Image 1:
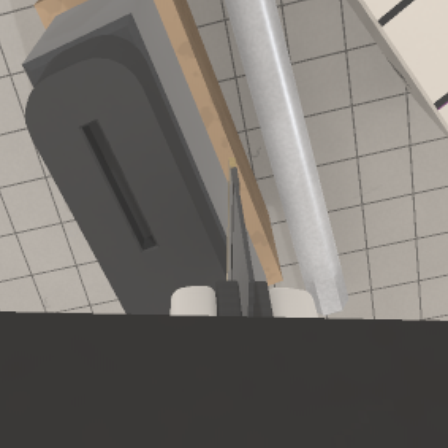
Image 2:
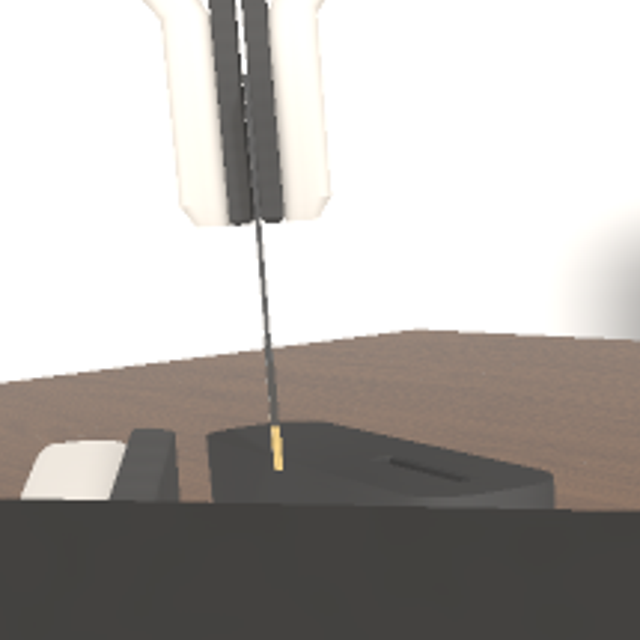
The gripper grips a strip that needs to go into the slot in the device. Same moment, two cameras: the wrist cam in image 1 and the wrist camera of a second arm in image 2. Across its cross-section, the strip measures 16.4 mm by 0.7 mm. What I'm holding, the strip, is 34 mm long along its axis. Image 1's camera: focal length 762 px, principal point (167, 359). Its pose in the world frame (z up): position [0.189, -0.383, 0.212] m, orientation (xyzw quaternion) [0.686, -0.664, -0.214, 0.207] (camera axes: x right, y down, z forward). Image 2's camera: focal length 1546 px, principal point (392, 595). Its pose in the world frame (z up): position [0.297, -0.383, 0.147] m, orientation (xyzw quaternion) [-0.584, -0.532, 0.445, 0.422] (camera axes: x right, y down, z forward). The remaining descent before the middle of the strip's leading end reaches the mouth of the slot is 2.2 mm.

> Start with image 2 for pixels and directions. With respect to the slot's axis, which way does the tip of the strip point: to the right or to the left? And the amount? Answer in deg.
1° left

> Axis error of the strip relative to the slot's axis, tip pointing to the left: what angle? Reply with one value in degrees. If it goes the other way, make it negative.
1

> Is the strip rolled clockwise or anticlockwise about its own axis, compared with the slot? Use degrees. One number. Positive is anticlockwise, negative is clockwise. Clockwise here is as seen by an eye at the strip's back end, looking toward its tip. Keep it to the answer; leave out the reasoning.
-22

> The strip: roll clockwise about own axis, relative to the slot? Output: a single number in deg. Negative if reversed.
22

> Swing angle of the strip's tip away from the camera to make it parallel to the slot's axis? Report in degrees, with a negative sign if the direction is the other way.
-4

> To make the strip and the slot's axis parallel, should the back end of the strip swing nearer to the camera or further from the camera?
Further

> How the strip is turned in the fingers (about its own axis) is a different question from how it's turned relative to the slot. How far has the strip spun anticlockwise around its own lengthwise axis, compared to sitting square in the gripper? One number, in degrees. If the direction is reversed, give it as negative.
2

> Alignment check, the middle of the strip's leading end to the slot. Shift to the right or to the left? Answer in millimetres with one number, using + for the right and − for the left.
14

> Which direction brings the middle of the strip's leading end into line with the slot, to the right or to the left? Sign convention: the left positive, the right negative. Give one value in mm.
-14

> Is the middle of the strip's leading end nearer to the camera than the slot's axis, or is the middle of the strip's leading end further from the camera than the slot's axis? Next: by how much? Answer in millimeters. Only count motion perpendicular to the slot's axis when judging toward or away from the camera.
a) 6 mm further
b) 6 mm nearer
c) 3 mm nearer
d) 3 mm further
d

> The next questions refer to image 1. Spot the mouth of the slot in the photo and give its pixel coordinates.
(120, 190)

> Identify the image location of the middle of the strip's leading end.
(230, 222)

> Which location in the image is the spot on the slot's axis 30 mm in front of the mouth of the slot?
(98, 315)

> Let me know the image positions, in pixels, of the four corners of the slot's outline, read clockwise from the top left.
(81, 128), (96, 122), (156, 246), (142, 251)

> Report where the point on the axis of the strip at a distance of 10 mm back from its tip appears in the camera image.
(234, 254)

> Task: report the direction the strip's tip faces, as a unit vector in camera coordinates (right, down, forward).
[0.03, -0.51, 0.86]

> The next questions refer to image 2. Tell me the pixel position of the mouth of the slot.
(423, 467)

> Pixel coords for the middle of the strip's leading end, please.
(276, 450)

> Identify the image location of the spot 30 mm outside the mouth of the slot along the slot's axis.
(401, 140)

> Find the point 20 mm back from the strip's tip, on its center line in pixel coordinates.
(259, 239)

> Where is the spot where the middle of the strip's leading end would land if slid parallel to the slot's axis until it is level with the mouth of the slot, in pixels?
(279, 473)

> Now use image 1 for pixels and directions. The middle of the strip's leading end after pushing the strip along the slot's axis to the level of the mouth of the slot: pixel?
(229, 215)
